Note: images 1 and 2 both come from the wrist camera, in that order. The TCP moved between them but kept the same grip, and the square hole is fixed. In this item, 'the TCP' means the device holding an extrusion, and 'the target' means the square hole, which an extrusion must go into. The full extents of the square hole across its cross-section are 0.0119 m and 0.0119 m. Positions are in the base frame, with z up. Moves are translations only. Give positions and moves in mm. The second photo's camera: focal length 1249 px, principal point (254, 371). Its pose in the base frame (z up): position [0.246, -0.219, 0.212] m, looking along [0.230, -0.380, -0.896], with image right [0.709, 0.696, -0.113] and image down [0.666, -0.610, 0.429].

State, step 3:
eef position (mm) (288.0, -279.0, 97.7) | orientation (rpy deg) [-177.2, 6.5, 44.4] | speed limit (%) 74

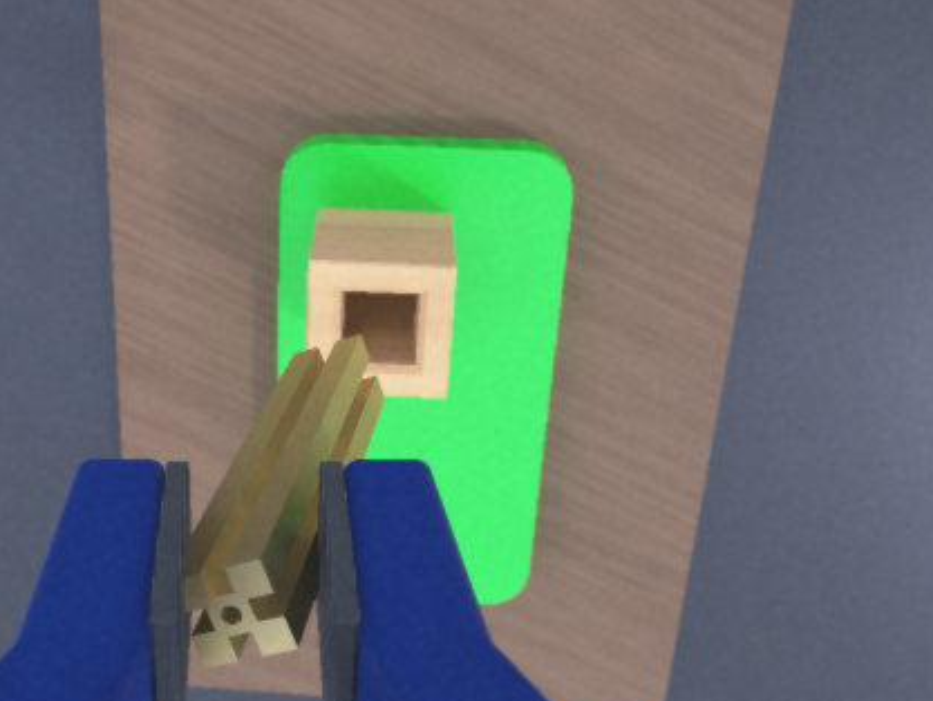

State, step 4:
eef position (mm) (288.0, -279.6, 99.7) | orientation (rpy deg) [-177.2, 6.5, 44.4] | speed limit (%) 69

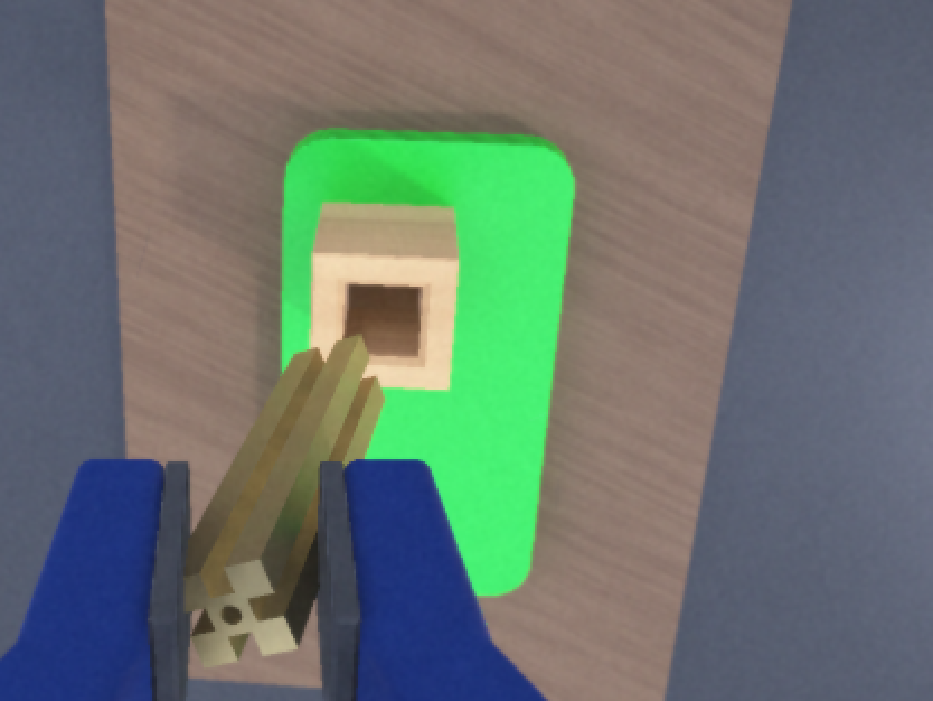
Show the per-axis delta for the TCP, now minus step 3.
(0.0, -0.6, 2.0)
